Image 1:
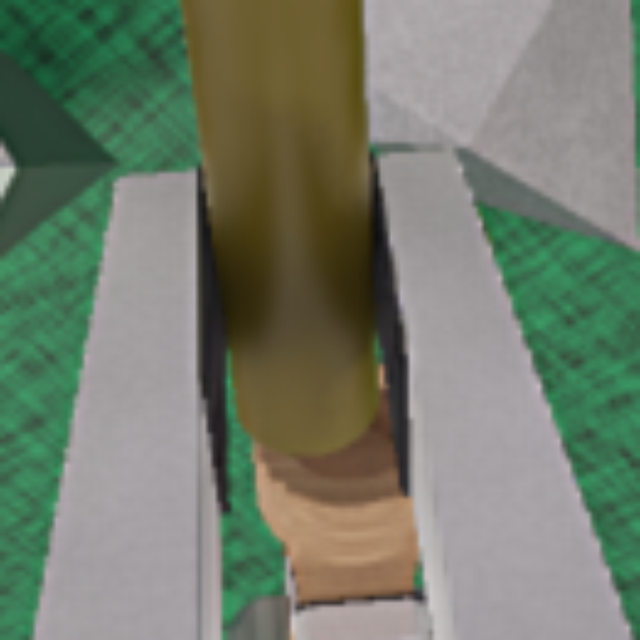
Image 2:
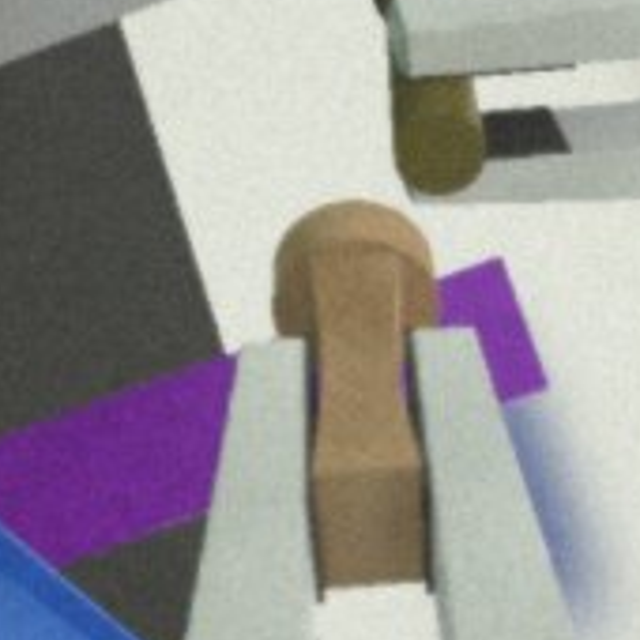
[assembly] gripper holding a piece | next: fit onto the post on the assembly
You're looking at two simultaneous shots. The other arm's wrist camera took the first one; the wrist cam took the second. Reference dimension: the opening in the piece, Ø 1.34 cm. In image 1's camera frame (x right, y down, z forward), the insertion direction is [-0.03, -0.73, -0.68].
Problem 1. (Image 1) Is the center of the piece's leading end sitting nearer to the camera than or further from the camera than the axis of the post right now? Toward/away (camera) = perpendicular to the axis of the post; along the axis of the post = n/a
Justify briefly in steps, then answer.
Image 1: leading end at (349, 428), post at (306, 397)
Image 2: leading end at (353, 268), post at (439, 155)
Let g be the gap along the axis, d the offset away from image 1's camera, and s the offset to the right in image 1
s ≈ 3.8 mm
In image 1 it looks 3.5 mm out along the axis: 0.63 g - 0.77 d + 0.02 s = 3.5
In image 2 it looks -12.3 mm across the axis (right is positive): -1.0 d - 0.07 s = -12.3
Solving: g = 20.1 mm, d = 12.0 mm
So: further
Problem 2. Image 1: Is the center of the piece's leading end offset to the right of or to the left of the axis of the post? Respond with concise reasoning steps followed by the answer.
Leading end at (349, 428), post at (306, 397)
Gap along the axis ≈ 20.1 mm
Pushed straight on, it lands at (341, 295)
Its miss has a component of 41.8 px to the right
Scale that way ≈ 10.99 px/mm
Offset = 41.8 / 10.99 = 3.8 mm
So: right
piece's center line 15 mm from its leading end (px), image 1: (351, 519)
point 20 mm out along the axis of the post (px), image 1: (318, 529)
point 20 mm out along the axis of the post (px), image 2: (449, 236)
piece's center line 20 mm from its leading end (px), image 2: (360, 367)
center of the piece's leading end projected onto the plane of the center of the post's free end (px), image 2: (353, 185)
